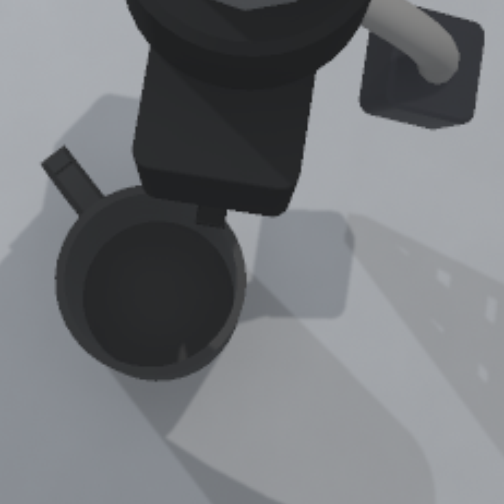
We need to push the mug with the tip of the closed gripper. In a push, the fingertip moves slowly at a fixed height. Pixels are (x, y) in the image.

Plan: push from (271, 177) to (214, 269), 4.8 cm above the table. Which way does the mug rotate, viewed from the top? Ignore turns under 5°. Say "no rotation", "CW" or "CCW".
CW
